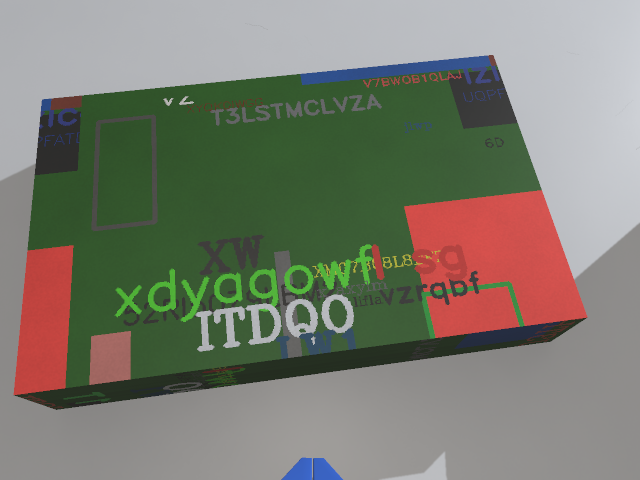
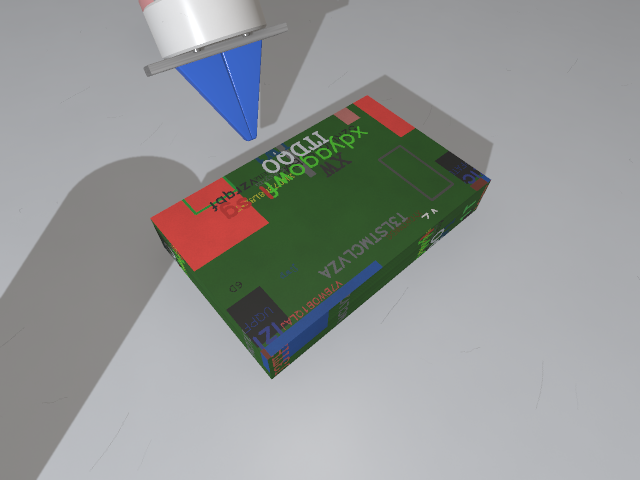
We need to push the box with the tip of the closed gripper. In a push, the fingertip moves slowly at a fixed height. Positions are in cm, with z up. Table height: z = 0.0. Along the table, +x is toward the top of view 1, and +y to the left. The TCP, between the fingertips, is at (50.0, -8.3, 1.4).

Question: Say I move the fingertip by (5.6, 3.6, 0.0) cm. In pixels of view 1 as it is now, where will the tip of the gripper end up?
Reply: (211, 295)

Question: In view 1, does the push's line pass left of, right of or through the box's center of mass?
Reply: Left of it

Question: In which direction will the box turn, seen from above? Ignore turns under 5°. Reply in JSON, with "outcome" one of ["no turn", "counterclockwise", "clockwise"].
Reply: {"outcome": "clockwise"}
